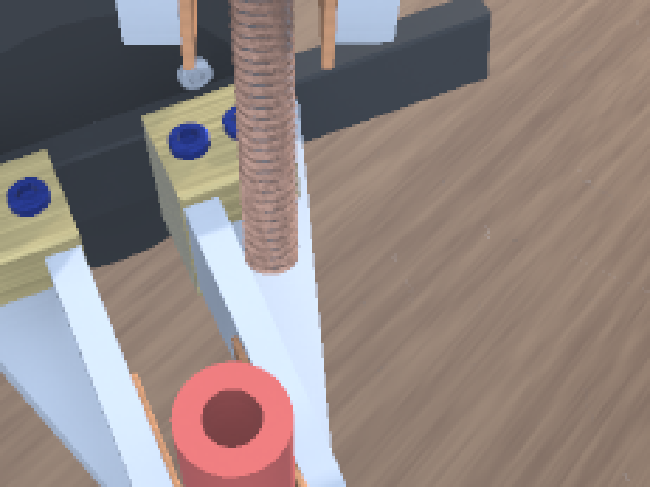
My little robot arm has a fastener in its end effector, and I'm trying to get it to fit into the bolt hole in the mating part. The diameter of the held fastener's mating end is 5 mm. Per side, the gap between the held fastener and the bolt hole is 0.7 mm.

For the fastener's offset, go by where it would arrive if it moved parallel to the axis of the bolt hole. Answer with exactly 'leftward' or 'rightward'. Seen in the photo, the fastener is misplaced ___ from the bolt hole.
rightward
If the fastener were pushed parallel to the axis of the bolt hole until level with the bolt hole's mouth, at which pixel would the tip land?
[277, 384]
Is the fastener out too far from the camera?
Yes
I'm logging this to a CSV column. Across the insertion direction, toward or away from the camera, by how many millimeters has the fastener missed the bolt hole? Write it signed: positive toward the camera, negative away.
-3.4
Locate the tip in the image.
[271, 257]
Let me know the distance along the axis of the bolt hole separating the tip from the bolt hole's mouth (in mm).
27.2 mm
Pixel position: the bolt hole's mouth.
[232, 418]
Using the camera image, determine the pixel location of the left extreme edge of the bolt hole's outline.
[201, 420]
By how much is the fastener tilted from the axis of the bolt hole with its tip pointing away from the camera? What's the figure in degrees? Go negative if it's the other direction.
-17
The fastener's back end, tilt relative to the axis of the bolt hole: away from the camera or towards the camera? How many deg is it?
away, 17°
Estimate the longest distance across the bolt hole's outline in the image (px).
62 px
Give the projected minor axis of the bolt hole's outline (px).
57 px
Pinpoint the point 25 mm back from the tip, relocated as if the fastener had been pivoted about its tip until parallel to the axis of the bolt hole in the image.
[263, 88]
